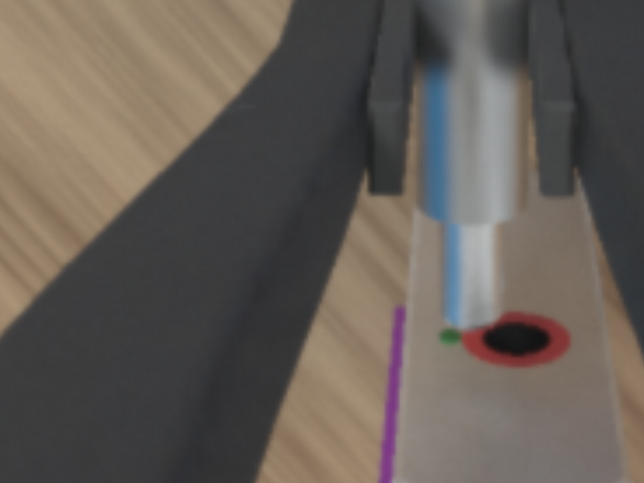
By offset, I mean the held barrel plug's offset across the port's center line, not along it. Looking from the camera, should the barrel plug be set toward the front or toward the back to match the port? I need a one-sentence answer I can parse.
It should be set toward the back.

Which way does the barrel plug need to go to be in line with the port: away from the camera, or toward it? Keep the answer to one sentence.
It needs to go away from the camera.
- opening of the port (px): (516, 339)
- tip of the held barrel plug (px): (470, 319)
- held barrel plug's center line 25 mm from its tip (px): (471, 44)
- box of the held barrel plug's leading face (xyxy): [448, 308, 493, 330]
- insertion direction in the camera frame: [0.00, 0.97, 0.26]
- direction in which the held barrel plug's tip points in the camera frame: [0.00, 0.97, 0.26]
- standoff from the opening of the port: 3.9 mm
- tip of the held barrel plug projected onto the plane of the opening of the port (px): (470, 360)
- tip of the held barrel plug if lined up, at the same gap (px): (516, 298)
